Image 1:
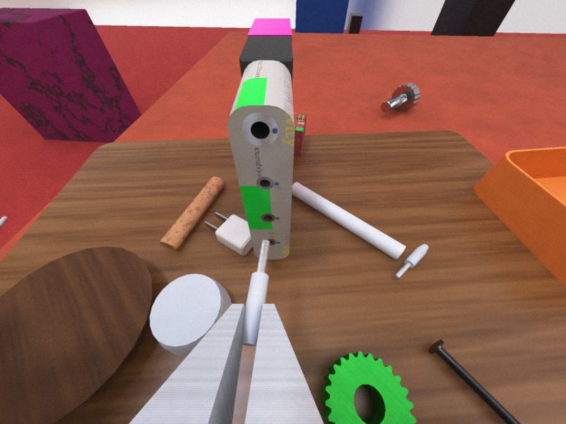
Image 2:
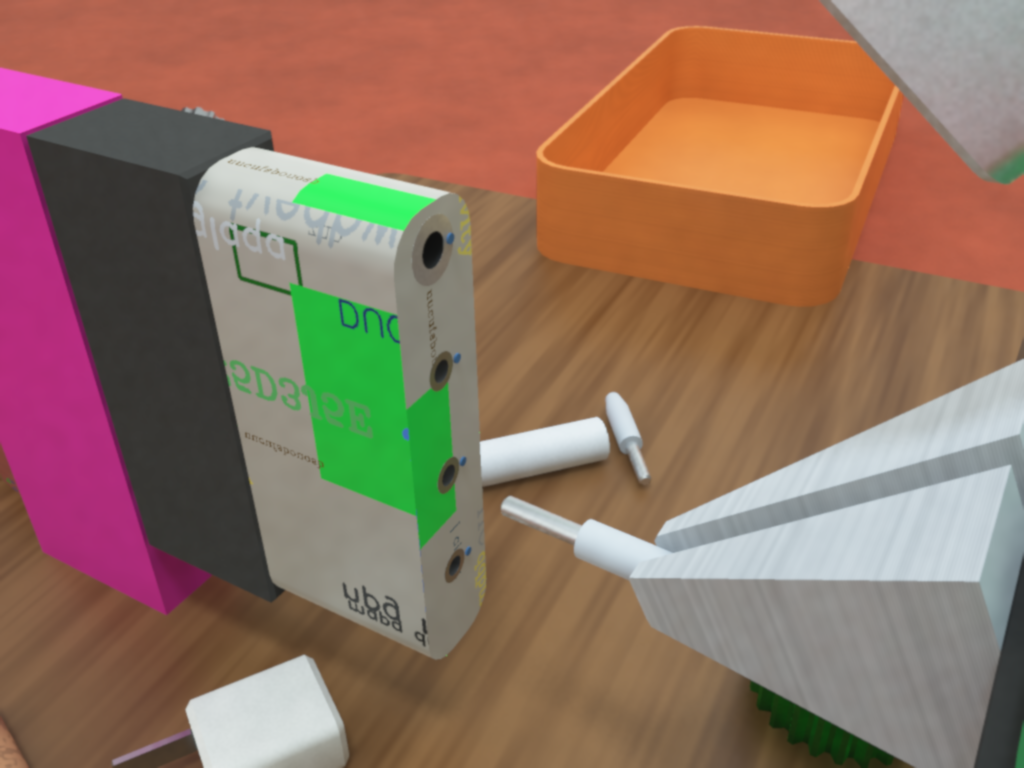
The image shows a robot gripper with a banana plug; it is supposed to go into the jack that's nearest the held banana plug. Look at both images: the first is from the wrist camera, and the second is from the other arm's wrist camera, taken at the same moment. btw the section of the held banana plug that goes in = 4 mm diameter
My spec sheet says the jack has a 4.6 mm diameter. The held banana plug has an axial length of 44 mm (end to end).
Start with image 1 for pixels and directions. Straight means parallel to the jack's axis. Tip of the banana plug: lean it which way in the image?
Left

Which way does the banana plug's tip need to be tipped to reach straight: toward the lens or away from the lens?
Toward the lens, by 1.6°.

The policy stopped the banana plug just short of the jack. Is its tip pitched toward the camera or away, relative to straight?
Its tip is pitched away from the camera.

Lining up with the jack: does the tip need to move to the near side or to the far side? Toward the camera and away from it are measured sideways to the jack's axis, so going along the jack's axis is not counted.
near side

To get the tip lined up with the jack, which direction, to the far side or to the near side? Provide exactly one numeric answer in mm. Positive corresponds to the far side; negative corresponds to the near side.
-1.7

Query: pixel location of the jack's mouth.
[268, 217]

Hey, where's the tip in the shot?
[266, 241]

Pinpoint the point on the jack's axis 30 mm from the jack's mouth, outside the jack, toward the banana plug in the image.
[265, 272]

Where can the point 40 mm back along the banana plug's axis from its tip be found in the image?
[250, 332]

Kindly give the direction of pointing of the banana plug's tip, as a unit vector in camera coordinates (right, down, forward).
[0.09, -0.75, 0.66]

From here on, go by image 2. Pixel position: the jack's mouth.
[448, 475]

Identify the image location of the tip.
[505, 504]

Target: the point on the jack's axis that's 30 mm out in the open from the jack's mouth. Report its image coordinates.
[584, 525]

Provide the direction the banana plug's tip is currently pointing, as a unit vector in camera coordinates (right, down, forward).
[-0.82, -0.29, 0.50]

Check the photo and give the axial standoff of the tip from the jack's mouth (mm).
13.3 mm

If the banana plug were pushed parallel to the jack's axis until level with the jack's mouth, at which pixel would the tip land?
[447, 483]

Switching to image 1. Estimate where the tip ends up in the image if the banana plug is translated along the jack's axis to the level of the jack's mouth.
[267, 219]

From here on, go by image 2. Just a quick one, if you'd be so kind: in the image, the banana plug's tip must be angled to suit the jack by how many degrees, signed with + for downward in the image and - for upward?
+2.1°

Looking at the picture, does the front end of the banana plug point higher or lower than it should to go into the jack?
higher
